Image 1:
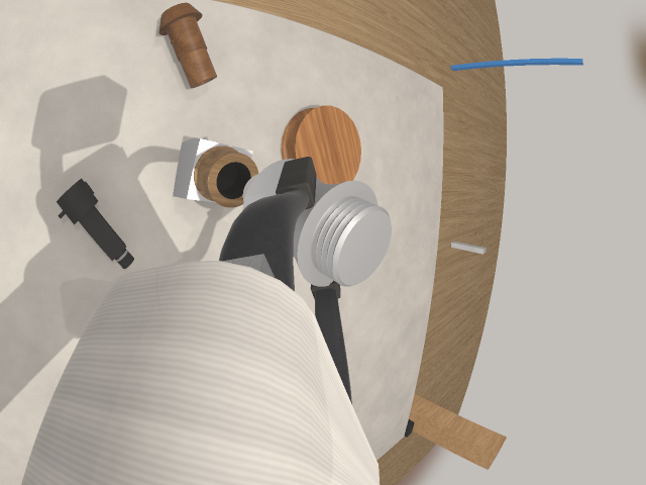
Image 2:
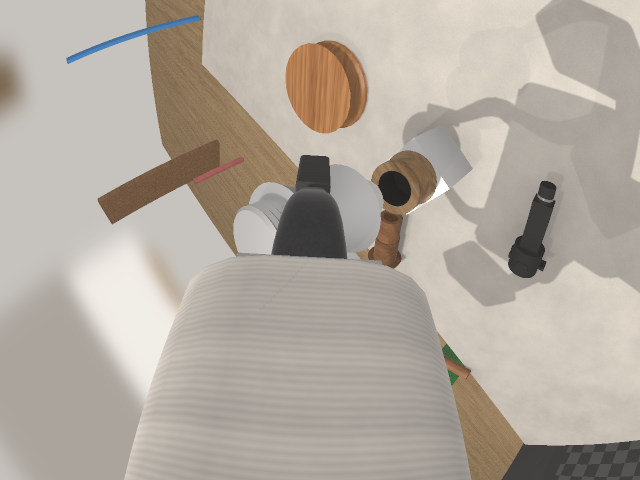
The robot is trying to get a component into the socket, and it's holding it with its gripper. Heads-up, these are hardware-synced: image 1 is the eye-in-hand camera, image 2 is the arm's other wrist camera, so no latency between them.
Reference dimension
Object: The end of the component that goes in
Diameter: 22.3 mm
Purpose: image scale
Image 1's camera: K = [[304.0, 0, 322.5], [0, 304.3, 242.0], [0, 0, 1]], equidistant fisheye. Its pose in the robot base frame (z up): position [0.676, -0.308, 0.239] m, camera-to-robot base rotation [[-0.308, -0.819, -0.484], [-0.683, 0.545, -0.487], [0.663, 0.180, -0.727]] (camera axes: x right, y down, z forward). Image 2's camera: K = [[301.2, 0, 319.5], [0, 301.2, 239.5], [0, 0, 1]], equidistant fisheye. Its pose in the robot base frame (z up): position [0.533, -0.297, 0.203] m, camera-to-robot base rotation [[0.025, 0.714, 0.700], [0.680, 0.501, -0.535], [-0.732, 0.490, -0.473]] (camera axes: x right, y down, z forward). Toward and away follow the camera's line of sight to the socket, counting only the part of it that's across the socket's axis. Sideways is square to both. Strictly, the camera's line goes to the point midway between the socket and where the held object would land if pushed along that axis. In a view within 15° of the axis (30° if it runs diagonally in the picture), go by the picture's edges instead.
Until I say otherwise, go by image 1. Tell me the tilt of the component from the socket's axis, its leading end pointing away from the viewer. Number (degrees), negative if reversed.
-5.3
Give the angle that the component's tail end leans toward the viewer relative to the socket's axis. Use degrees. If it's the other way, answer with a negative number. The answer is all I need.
-5.3
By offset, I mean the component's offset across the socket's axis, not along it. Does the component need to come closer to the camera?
Yes.
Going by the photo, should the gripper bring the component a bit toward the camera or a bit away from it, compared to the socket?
A bit toward the camera, 3.6 mm.
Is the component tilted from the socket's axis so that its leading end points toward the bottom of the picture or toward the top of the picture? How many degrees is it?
0.7° up
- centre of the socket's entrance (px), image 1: (234, 180)
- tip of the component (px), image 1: (260, 192)
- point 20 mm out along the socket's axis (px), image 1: (247, 187)
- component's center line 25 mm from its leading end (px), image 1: (287, 206)
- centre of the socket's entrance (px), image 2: (394, 188)
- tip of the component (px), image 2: (366, 198)
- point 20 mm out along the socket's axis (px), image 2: (377, 199)
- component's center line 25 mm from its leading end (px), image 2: (337, 211)
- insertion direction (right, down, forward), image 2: [0.65, -0.43, 0.63]
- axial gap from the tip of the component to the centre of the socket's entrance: 28.3 mm
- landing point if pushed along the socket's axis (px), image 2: (391, 183)
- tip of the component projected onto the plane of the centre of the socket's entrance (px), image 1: (239, 182)
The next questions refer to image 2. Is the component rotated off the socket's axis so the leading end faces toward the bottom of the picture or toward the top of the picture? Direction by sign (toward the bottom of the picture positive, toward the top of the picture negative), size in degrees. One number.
5.1
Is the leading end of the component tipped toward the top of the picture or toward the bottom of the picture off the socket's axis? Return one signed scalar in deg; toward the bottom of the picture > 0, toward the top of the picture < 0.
5.1
